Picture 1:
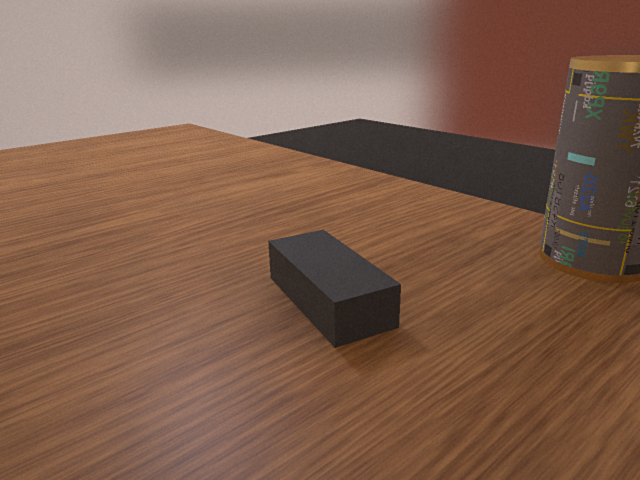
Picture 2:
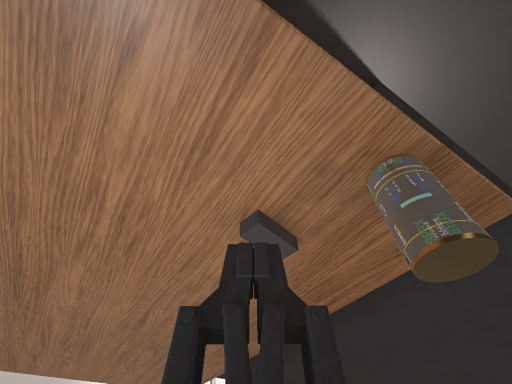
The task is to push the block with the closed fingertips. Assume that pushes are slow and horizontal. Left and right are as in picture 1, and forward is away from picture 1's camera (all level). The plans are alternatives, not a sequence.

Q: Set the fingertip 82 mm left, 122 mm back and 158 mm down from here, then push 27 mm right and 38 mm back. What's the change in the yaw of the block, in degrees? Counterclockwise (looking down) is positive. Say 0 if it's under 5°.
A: 0

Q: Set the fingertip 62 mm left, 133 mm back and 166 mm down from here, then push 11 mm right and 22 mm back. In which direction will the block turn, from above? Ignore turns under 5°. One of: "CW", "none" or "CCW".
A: none

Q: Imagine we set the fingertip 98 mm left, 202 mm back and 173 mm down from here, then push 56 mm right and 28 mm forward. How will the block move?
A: It slides, and turns clockwise by about 35° (seen from above).
